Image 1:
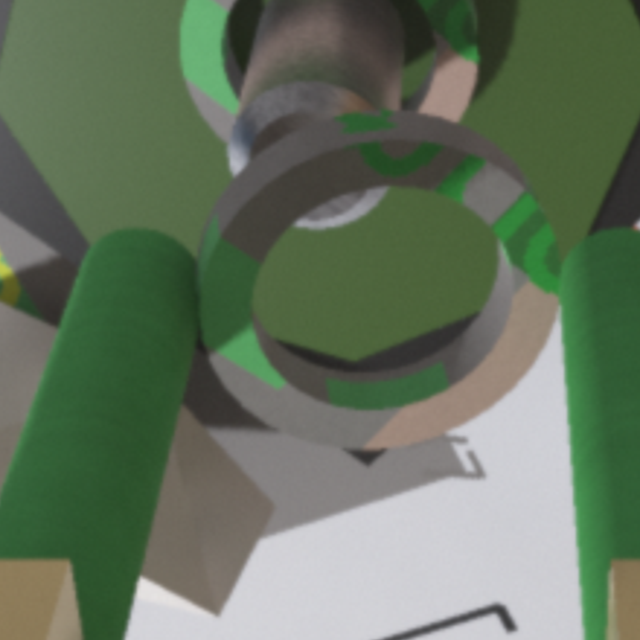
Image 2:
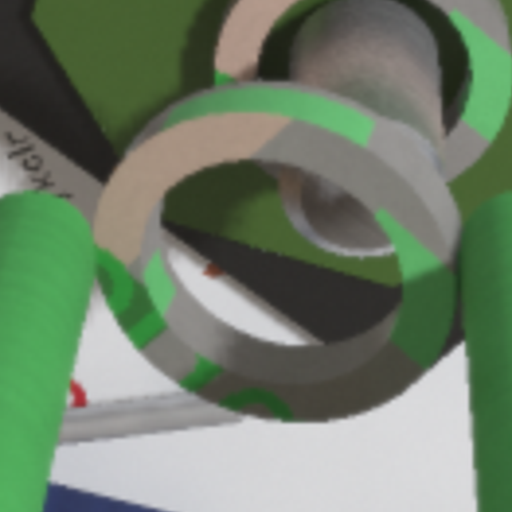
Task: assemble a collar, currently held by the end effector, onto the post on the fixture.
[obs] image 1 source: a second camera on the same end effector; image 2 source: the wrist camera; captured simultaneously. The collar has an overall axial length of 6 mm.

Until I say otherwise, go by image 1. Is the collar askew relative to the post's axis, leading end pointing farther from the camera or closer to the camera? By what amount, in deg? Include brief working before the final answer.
Leading end at [374, 267]
10 mm back along its center line: [391, 330]
If it were straight, that would be at [368, 332]
The difference has a component of 3.1 px closer to the camera
At about 10.07 px/mm, that's 3.1 / 10.07 = 0.3 mm
Its tail end leans asin(0.3 / 10) = 2° that way, so its leading end points farther from the camera
Answer: Farther, 2°

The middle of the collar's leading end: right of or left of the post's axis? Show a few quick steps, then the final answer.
Leading end at [374, 267], post at [310, 167]
Gap along the axis ≈ 12.1 mm
Pushed straight on, it lands at [380, 198]
Its miss has a component of 74.0 px right
Scale that way ≈ 10.86 px/mm
Offset = 74.0 / 10.86 = 6.8 mm
Answer: Right

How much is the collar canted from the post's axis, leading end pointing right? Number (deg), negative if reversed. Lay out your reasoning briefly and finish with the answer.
Leading end at [374, 267]
10 mm back along its center line: [391, 330]
If it were straight, that would be at [368, 332]
The difference has a component of 23.2 px right
At about 12.18 px/mm, that's 23.2 / 12.18 = 1.9 mm
Its tail end leans asin(1.9 / 10) = 11° that way, so its leading end points left
Answer: -11

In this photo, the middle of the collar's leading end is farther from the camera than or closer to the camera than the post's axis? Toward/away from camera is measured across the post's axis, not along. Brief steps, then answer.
Image 1: leading end at [374, 267], post at [310, 167]
Image 2: leading end at [286, 239], post at [362, 198]
Let g be the gap along the axis, d the offset away from image 1's camera, and s the offset to the right in image 1
s ≈ 6.8 mm
In image 1 it looks 7.7 mm out along the axis: 0.49 g + 0.87 d - 0.04 s = 7.7
In image 2 it looks 3.5 mm out along the axis: 0.52 g - 0.85 d - 0.12 s = 3.5
Solving: g = 12.1 mm, d = 2.3 mm
Answer: Farther
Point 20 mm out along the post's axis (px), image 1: [290, 284]
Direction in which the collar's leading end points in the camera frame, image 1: [-0.19, -0.52, 0.83]
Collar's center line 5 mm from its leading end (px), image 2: [272, 271]
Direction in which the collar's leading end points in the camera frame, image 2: [0.19, -0.53, 0.83]
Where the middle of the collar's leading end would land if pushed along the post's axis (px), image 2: [291, 167]

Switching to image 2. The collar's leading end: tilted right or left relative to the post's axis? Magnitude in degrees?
Right, 11°

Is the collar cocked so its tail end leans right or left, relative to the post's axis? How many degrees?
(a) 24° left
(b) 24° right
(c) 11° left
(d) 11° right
c
